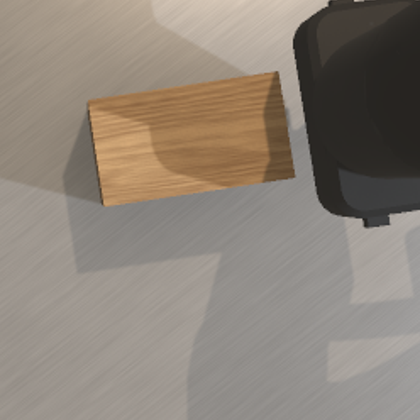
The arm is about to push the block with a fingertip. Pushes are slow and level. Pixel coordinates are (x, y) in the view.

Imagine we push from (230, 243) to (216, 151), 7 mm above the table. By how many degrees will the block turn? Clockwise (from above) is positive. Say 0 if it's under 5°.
-40
